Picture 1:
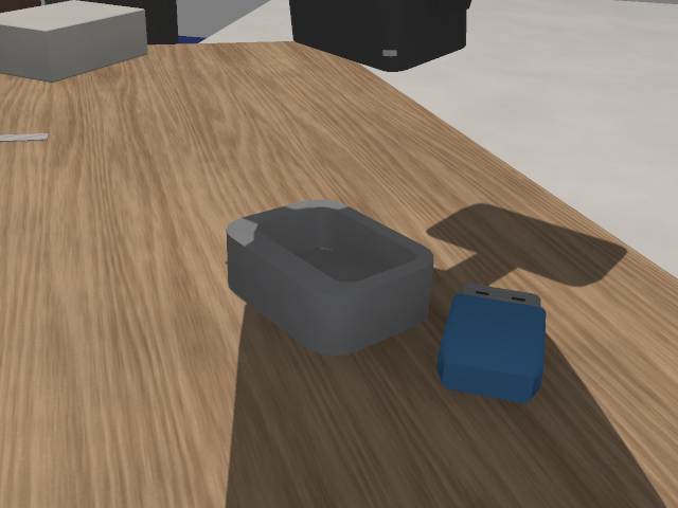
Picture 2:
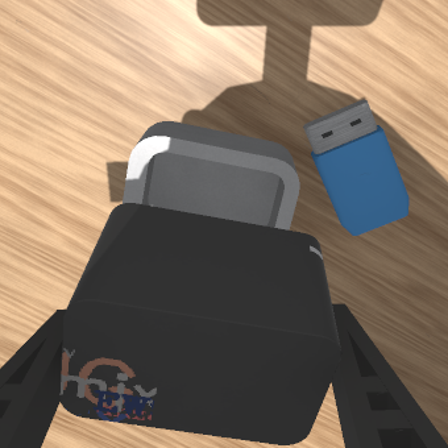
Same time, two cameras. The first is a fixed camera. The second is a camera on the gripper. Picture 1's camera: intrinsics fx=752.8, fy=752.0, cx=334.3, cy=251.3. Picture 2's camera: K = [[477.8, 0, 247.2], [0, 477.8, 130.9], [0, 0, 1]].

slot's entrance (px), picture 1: (334, 240)
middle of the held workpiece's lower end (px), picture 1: (376, 42)
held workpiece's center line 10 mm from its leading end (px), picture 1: (374, 5)
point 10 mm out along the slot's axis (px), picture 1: (335, 210)
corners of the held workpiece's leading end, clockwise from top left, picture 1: (286, 39), (362, 15), (473, 44), (394, 75)
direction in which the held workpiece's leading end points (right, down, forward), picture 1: [0.08, 0.83, 0.55]
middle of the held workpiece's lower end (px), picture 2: (208, 270)
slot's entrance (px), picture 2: (211, 203)
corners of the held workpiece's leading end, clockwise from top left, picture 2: (111, 198), (326, 236), (292, 332), (101, 302)
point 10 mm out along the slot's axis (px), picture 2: (209, 216)
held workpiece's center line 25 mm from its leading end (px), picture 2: (196, 372)
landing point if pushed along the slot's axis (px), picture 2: (220, 173)
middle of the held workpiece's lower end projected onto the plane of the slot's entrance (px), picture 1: (364, 232)
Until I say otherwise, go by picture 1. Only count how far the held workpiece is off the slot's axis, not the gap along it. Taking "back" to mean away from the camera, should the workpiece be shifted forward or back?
forward
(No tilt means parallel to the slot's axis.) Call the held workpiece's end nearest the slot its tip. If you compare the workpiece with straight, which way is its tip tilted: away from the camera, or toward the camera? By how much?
Away from the camera, 6.6 degrees
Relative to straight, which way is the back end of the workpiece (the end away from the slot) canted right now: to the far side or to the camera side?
Camera side
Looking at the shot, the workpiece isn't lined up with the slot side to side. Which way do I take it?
Left
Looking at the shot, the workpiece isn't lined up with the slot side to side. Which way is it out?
Right
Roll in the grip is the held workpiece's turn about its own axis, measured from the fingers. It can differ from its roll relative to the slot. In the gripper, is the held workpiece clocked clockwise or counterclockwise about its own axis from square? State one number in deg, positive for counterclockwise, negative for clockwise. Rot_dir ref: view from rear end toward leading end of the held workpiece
-12.7
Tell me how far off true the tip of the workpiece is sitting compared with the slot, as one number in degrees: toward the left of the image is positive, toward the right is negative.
-6.4°
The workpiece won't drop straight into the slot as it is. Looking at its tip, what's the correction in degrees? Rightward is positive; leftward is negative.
-6.4°
